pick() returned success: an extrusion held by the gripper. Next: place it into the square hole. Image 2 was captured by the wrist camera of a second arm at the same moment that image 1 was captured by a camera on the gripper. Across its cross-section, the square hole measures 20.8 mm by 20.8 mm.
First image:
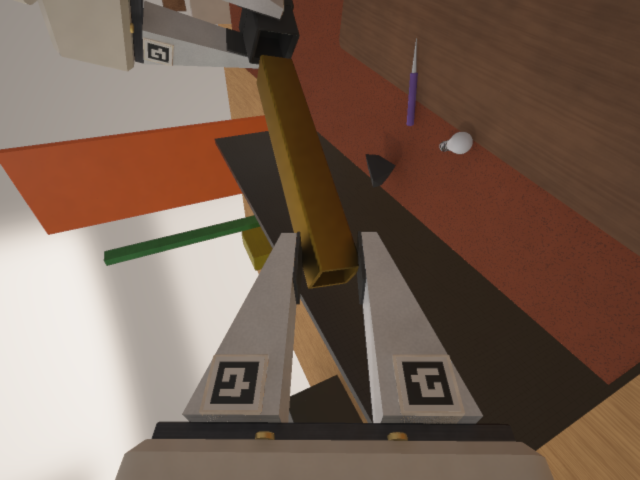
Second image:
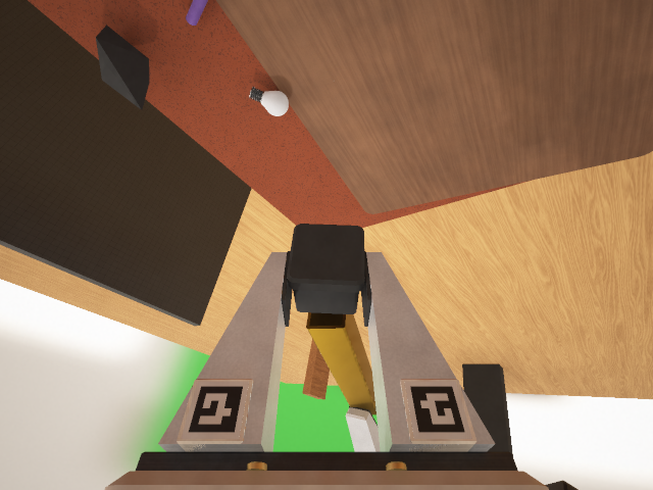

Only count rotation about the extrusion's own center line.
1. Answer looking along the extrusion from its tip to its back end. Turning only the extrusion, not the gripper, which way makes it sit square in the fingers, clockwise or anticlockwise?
clockwise
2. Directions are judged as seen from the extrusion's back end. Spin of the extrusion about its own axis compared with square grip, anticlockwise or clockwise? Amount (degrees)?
19° clockwise
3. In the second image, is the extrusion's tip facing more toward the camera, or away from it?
toward
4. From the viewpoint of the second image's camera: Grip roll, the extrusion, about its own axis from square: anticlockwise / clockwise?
anticlockwise
